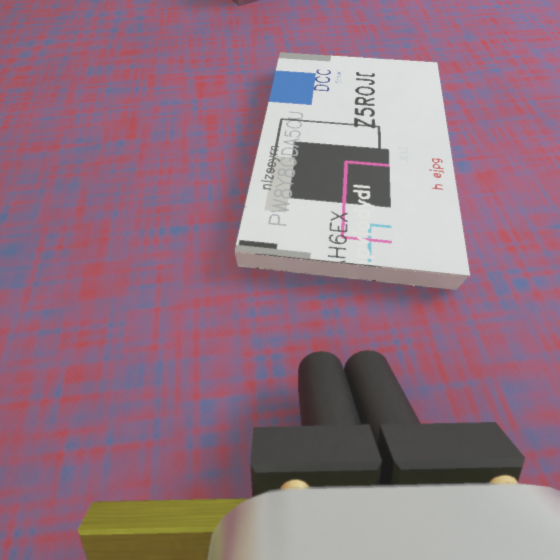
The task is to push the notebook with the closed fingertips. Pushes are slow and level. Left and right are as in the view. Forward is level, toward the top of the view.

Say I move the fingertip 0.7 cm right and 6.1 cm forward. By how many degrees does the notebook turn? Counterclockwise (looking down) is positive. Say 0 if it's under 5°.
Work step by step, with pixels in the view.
The push goes from (342, 375) to (346, 219).
In the view, it goes mostly up.
The center of mass is at (352, 149).
The push's line passes through the center of mass.
Pushing up, through the center of mass, slides it with almost no turn.
Answer: 0
